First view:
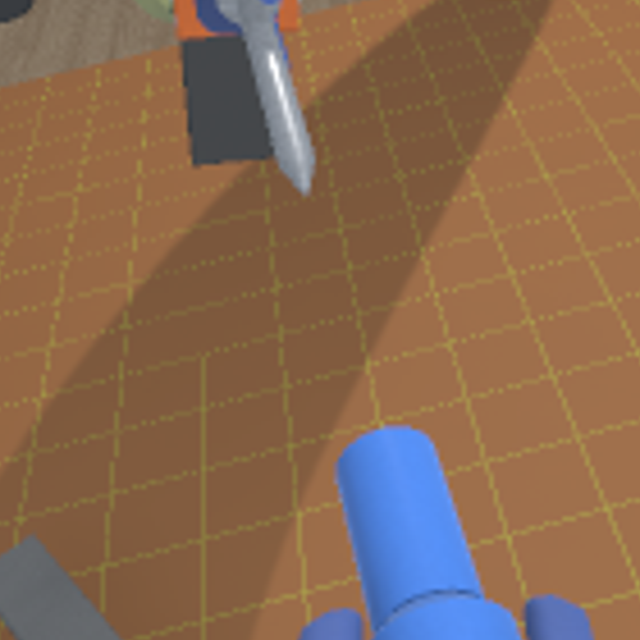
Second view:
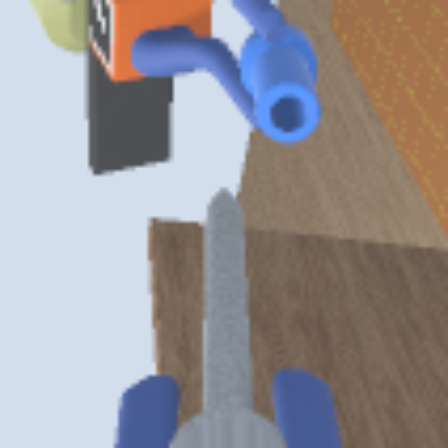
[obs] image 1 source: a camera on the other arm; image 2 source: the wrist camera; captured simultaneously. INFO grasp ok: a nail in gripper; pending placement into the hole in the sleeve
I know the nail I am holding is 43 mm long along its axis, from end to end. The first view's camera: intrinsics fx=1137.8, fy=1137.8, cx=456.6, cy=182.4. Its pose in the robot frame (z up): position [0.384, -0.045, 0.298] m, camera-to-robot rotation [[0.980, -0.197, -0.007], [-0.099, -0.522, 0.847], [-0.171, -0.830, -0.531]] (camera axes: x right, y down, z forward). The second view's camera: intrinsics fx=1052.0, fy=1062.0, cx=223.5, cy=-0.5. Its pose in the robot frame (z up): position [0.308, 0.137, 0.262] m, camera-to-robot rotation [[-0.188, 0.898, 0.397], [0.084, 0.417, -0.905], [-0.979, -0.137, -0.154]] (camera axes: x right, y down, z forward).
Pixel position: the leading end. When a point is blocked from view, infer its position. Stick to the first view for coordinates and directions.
[305, 192]

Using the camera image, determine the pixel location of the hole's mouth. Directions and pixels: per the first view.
[384, 460]

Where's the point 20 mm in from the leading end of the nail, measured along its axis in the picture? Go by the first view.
[275, 85]

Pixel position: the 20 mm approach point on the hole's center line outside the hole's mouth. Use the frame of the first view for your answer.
[340, 301]

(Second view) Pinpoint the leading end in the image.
[224, 189]

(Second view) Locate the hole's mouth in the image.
[289, 114]

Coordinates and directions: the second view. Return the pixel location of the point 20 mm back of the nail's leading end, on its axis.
[225, 289]

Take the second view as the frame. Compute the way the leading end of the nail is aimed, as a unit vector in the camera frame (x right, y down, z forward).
[-0.01, -0.26, 0.97]

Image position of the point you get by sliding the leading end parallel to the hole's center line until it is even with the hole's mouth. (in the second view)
[219, 101]

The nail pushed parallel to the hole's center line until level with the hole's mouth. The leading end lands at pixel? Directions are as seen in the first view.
[359, 384]

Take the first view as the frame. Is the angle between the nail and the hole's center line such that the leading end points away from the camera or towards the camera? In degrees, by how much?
1° away

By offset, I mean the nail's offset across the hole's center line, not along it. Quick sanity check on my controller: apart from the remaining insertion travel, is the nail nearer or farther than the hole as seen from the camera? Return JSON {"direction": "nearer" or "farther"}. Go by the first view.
{"direction": "nearer"}

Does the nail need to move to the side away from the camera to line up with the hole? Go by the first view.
Yes
